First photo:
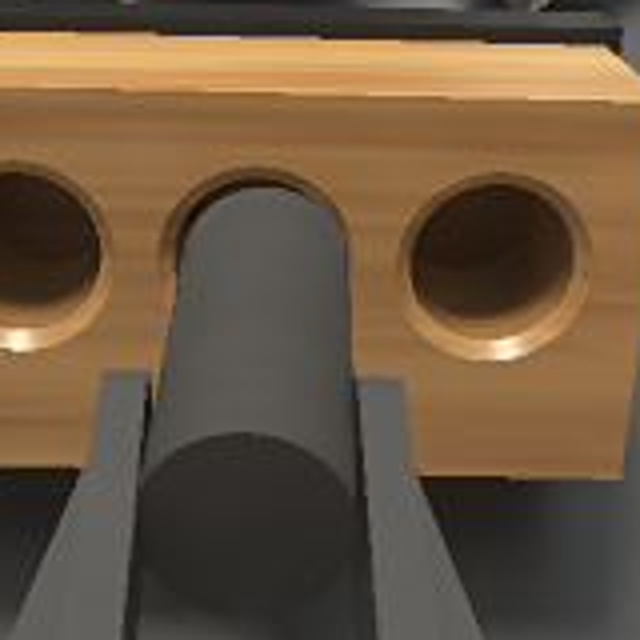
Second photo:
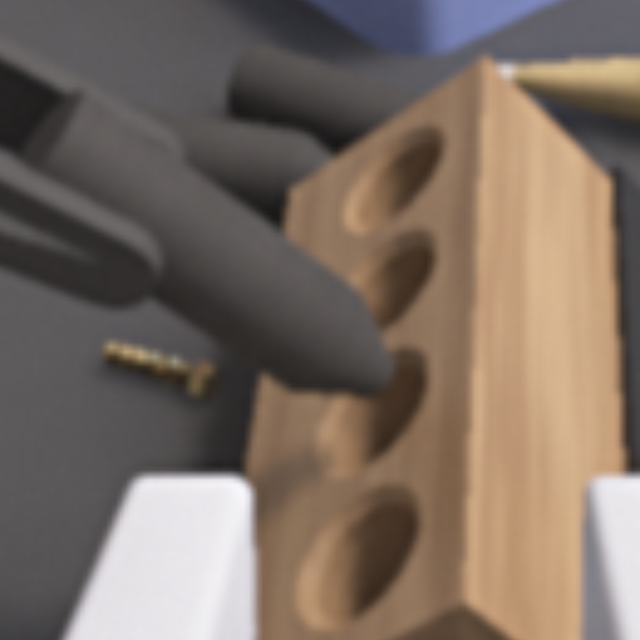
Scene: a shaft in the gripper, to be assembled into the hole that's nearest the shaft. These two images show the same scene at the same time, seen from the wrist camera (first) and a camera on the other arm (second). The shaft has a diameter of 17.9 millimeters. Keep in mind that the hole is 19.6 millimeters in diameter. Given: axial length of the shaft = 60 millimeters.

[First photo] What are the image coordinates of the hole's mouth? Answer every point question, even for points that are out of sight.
(255, 263)
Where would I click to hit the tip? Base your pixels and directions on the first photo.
(269, 225)
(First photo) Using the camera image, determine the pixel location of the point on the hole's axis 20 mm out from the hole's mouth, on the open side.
(256, 322)
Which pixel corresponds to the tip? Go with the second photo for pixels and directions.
(379, 379)
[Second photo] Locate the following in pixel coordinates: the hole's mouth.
(371, 410)
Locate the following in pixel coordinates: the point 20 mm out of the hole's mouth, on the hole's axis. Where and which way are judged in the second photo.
(278, 334)
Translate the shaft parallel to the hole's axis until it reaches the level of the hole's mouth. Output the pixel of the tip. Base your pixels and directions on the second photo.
(402, 398)
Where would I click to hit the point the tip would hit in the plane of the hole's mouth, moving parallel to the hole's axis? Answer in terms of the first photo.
(268, 212)
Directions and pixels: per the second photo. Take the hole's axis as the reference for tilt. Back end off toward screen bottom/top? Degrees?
Toward screen bottom, 4°
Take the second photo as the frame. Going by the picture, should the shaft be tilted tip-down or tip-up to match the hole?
tip-down
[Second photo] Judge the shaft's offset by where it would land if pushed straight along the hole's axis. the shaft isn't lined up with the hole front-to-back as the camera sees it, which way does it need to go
back, away from the camera
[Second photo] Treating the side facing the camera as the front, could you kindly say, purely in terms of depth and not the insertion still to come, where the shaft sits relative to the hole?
In front of it
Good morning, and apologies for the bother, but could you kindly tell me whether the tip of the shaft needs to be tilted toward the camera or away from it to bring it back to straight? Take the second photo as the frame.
Away
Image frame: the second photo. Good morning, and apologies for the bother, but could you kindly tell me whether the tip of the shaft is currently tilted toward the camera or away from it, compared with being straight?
Toward
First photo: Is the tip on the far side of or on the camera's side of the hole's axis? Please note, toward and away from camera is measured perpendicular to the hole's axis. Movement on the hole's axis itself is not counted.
Camera's side
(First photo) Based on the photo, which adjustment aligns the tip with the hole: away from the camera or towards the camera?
Away
